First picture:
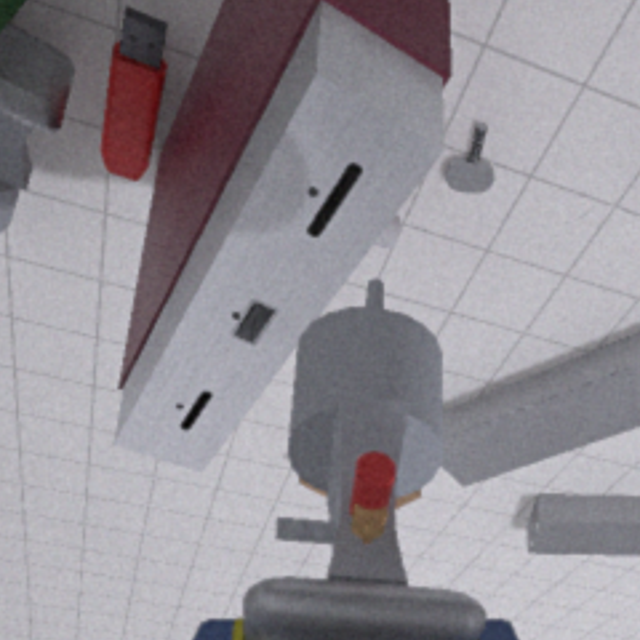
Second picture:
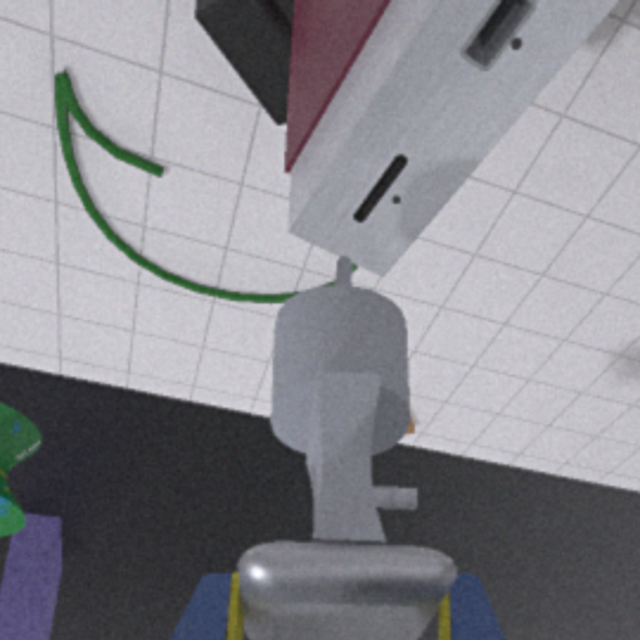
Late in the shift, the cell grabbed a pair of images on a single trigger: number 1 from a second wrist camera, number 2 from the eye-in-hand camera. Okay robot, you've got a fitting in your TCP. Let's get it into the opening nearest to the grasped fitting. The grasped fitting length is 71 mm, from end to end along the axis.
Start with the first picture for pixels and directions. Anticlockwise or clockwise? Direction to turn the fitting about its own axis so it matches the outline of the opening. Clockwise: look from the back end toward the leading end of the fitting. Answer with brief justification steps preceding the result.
Across its leading end, its midline runs from [363, 316] to [378, 318]
Matched to the opening, that would run from [364, 314] to [377, 320]
So it's rolled about 25° anticlockwise
Answer: clockwise
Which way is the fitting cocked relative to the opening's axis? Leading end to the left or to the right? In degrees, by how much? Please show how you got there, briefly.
Leading end at [371, 317]
50 mm back along its center line: [360, 557]
If it were straight, that would be at [364, 560]
The difference has a component of 4.5 px to the left
At about 6.33 px/mm, that's 4.5 / 6.33 = 0.7 mm
Its back end leans asin(0.7 / 50) = 1° that way, so its leading end points to the right
Answer: right, 1°
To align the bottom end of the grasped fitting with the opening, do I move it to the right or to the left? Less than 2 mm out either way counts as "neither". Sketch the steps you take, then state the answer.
Leading end at [371, 317], opening at [333, 201]
Gap along the axis ≈ 28.8 mm
Pushed straight in, it lands at [374, 205]
Its miss has a component of 40.8 px to the right
Scale that way ≈ 5.11 px/mm
Offset = 40.8 / 5.11 = 8.0 mm
Answer: left
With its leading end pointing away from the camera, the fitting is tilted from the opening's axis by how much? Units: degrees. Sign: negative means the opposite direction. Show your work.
If it were straight, the fitting would be seen about 47° from end-on
It's seen about 45° from end-on
Its back end leans 47 - 45 = 2° nearer to the camera, so its leading end points further from the camera
Answer: 2
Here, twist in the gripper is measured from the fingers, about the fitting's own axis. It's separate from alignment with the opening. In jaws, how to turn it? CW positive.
-8°
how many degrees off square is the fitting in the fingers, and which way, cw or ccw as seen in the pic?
8° cw
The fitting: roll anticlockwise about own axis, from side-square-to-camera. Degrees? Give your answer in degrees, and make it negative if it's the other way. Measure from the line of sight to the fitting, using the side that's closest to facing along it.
-4
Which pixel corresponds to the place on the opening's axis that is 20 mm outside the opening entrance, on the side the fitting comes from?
[329, 278]
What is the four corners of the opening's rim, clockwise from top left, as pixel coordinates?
[350, 160], [365, 169], [318, 238], [304, 232]
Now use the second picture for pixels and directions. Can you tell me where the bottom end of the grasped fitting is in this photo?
[340, 290]
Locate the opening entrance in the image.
[379, 190]
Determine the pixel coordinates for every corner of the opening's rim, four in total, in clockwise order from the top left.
[398, 152], [410, 159], [362, 223], [350, 217]
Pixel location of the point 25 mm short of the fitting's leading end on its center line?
[340, 395]
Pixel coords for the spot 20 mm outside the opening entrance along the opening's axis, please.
[380, 260]
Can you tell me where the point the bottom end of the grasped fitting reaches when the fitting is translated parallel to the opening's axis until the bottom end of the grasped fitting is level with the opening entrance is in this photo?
[342, 187]
